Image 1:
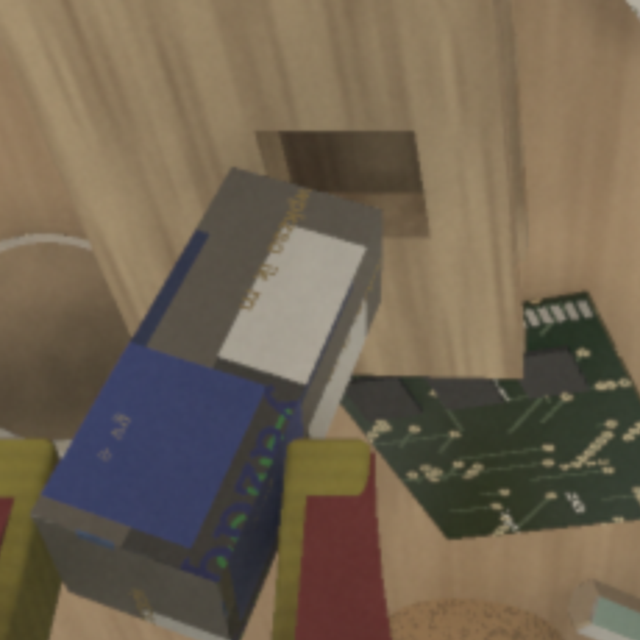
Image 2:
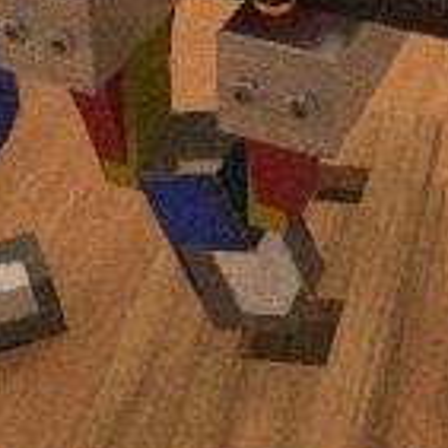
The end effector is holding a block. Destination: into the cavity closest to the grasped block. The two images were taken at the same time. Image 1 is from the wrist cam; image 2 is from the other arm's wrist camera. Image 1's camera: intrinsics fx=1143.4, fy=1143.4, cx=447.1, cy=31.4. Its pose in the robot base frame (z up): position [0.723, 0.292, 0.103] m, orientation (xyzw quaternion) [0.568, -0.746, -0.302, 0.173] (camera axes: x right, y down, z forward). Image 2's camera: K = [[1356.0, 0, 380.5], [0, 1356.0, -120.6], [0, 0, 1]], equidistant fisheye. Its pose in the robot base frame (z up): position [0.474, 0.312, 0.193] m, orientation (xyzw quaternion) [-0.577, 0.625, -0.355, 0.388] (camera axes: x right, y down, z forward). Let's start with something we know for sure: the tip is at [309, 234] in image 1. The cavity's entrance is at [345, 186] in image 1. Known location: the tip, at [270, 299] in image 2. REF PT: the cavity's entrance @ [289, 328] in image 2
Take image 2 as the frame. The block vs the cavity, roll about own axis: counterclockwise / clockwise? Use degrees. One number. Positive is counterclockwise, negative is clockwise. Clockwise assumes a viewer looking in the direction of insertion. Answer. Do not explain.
-9
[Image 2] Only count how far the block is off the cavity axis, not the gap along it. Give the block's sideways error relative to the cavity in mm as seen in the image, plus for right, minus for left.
-2 mm
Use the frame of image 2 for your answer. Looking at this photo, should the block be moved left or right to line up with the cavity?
It should be moved right.
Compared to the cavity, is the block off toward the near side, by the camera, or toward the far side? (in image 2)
Toward the far side, 1 mm.
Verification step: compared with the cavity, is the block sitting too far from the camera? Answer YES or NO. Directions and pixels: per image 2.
YES
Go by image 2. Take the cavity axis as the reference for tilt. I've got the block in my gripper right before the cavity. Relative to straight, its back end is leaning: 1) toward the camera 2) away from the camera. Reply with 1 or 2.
2
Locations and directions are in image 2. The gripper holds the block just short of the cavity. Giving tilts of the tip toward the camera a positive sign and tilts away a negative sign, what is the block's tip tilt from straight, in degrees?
+3°
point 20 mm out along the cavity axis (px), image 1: [312, 350]
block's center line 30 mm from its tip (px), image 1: [170, 519]
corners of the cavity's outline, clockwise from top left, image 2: [256, 292], [345, 300], [326, 366], [232, 357]
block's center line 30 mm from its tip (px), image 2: [207, 168]
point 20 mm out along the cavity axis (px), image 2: [275, 244]
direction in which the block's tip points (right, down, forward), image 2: [0.29, 0.86, 0.42]
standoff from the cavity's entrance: 7 mm
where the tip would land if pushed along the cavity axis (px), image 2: [275, 326]
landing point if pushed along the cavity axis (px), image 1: [320, 185]
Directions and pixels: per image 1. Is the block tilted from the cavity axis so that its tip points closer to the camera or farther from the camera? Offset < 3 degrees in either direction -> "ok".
closer
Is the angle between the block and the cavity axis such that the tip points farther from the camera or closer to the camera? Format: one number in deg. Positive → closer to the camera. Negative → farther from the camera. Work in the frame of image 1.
5
